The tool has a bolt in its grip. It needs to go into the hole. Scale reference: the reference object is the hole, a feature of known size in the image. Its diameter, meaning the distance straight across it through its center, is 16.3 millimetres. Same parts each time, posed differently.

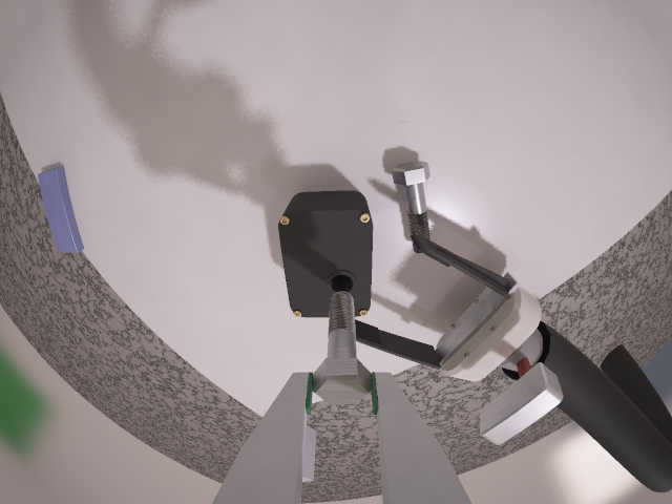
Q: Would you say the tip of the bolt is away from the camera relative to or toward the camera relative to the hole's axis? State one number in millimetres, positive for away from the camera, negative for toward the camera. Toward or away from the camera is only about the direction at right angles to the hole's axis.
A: 0.0
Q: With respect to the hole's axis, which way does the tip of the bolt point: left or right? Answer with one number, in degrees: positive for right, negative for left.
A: 0
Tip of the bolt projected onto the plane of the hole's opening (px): (341, 284)
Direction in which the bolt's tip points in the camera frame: [0.00, -0.47, 0.88]

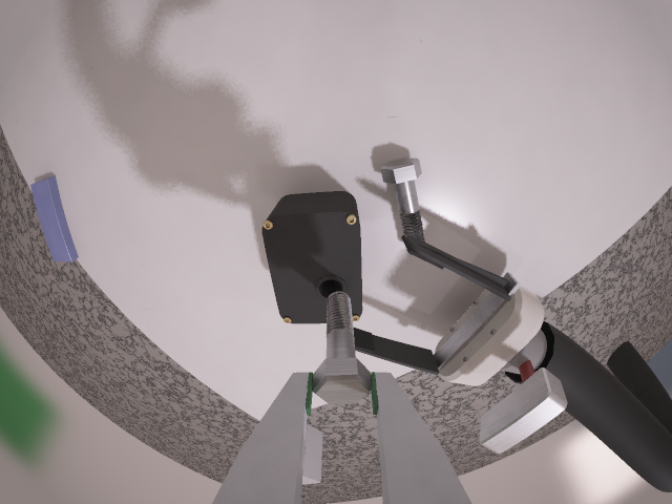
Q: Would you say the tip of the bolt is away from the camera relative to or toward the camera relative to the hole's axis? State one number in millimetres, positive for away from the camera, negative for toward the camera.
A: +1.9
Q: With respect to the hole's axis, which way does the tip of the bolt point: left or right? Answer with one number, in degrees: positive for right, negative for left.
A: -2
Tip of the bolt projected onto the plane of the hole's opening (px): (338, 292)
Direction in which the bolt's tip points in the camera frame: [-0.03, -0.47, 0.88]

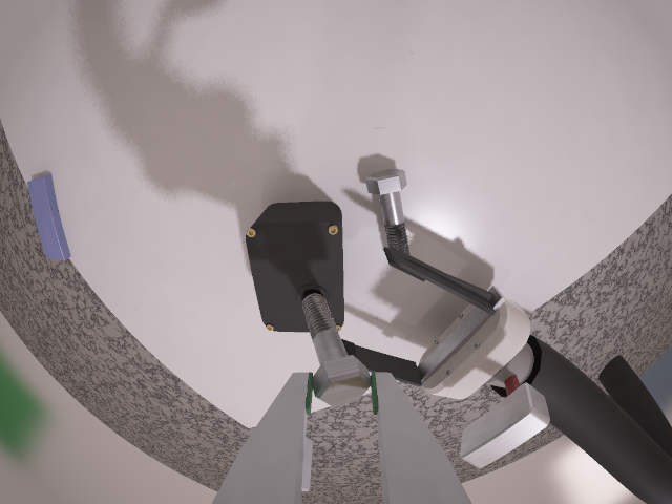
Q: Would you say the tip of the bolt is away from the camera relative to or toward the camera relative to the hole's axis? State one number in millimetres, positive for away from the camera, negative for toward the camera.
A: -3.4
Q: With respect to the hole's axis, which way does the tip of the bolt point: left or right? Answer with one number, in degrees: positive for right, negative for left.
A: -16
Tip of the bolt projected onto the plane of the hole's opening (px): (314, 295)
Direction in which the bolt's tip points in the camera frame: [-0.28, -0.45, 0.85]

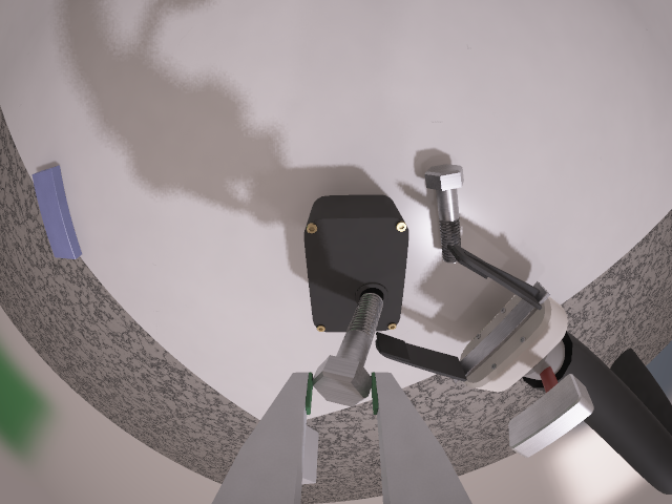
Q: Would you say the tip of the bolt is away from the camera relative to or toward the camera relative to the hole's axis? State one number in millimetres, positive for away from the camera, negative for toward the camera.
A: +1.7
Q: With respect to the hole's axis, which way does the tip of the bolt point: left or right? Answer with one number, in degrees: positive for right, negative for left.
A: +17
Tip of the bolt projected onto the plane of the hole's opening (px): (371, 299)
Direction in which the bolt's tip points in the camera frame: [0.30, -0.46, 0.84]

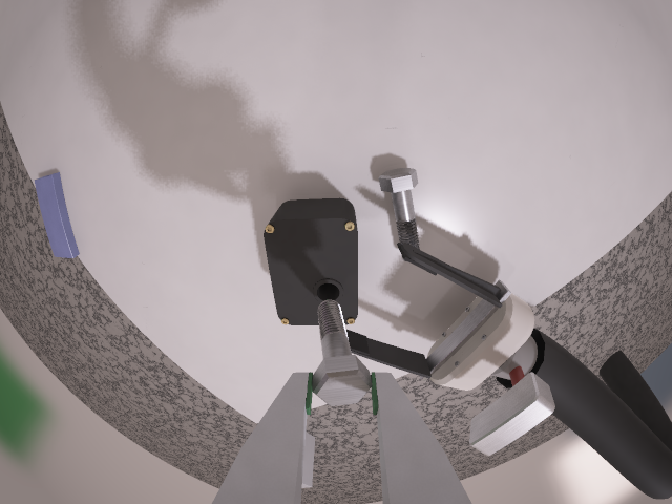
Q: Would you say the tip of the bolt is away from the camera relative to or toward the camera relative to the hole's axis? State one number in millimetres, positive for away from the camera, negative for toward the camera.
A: +2.8
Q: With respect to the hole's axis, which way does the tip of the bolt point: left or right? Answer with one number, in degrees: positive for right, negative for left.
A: -7
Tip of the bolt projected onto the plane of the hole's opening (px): (329, 296)
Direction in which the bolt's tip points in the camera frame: [-0.13, -0.36, 0.92]

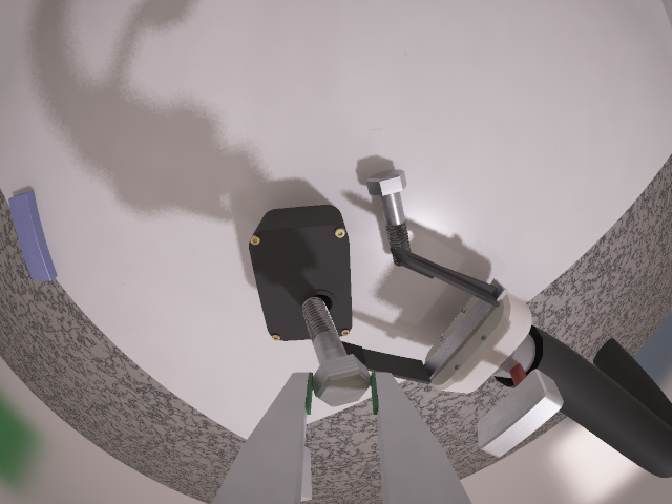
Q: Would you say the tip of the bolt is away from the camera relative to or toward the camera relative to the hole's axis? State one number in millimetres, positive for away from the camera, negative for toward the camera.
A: -0.7
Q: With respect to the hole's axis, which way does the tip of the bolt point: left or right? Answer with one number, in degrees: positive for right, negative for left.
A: -12
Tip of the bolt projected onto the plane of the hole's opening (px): (313, 303)
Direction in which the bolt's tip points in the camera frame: [-0.29, -0.40, 0.87]
